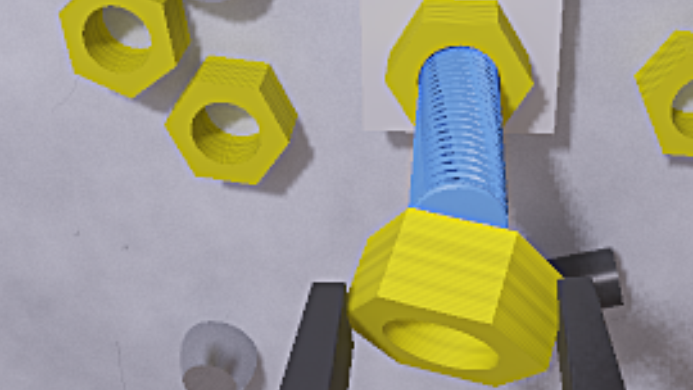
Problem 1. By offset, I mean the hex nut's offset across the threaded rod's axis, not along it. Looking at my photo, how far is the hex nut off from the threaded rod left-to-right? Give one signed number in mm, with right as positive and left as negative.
+2 mm
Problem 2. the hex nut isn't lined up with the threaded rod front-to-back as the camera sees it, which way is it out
forward, toward the camera
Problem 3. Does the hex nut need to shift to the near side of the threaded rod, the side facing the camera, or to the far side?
far
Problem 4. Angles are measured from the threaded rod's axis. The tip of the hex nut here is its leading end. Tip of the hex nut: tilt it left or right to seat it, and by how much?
Left by 16°
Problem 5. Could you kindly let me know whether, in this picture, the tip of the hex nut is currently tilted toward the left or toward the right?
The tip is tilted toward the right.
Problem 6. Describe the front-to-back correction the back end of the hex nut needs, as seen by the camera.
Leaning toward the camera
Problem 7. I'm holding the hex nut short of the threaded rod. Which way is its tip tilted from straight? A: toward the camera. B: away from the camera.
A
